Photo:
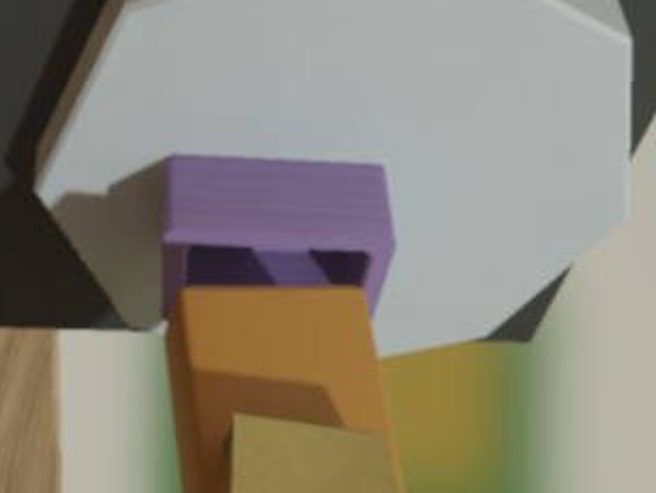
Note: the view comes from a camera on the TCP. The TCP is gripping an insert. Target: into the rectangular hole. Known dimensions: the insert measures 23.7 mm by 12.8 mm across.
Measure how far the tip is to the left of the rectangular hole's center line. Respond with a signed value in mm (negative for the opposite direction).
1.8
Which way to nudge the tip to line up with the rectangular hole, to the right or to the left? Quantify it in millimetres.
1.8 mm right
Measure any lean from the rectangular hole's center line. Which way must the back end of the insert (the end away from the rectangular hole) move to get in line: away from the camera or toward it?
Toward it
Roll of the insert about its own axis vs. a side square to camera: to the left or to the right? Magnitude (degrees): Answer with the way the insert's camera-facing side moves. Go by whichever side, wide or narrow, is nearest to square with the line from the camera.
18 degrees right
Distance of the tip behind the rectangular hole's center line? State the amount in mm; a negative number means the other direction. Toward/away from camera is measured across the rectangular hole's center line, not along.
-6.6
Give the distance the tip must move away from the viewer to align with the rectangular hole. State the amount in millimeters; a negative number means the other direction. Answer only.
6.6
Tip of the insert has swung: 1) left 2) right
1
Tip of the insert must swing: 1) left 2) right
2
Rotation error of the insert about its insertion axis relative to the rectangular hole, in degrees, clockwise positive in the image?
+7
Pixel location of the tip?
[261, 305]
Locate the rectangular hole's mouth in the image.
[274, 282]
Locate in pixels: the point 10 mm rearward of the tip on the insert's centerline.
[273, 378]
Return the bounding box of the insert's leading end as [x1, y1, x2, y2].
[171, 285, 354, 325]
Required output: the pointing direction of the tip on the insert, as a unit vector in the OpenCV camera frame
[-0.14, -0.93, 0.35]
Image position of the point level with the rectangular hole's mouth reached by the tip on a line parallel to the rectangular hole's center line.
[259, 251]
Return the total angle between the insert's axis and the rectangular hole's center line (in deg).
13
